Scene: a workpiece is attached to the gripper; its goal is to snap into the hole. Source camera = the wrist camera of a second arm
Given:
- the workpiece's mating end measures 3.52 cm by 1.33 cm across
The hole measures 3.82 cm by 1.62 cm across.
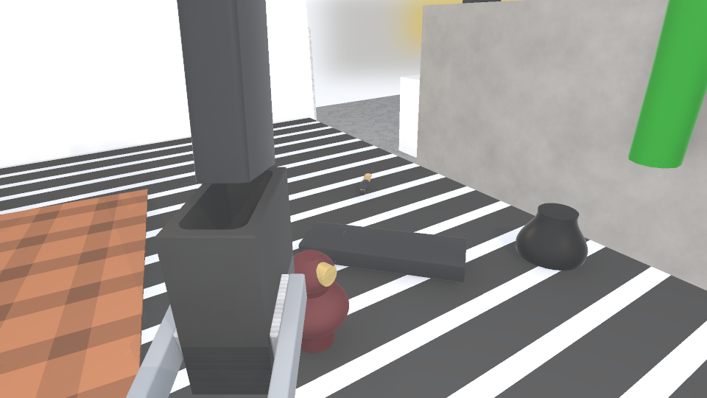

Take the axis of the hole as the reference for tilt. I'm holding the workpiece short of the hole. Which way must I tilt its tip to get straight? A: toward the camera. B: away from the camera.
B

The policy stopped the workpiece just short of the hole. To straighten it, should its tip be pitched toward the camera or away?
Its tip should be pitched away from the camera.

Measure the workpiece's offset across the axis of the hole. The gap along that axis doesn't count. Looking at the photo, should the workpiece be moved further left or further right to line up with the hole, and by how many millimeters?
Further left, 3 mm

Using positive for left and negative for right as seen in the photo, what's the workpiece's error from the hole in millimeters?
-3 mm

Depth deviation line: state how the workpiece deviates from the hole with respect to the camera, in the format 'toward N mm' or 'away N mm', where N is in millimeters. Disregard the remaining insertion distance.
away 7 mm

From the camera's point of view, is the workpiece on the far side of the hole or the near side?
The far side

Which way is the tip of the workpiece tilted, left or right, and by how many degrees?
Left, 2.8 degrees

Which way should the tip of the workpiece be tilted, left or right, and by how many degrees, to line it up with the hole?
Right, 2.8 degrees
